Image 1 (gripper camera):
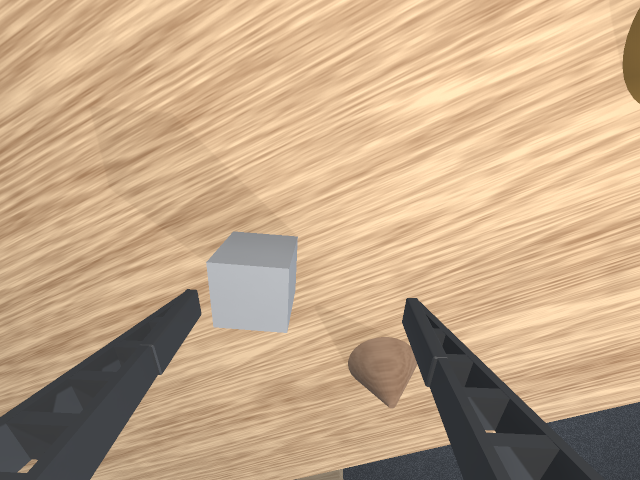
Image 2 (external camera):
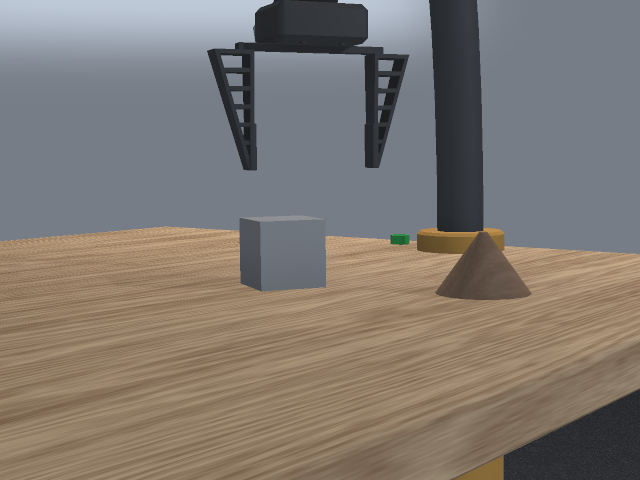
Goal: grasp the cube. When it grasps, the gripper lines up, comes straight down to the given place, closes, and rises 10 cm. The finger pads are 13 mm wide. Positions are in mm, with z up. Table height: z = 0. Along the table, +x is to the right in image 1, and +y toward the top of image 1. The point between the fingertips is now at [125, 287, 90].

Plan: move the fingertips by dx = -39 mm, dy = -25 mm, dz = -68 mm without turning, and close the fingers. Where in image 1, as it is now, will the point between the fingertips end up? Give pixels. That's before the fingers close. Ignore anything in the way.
[259, 276]

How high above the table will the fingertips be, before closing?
22 mm

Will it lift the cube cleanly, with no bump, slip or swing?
Yes.

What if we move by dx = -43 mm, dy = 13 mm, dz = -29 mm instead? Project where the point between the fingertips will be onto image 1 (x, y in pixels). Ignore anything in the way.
[231, 255]

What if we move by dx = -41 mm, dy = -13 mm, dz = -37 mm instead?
[244, 285]

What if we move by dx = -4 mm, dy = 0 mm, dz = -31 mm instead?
[299, 273]

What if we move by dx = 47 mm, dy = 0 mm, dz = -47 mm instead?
[379, 262]
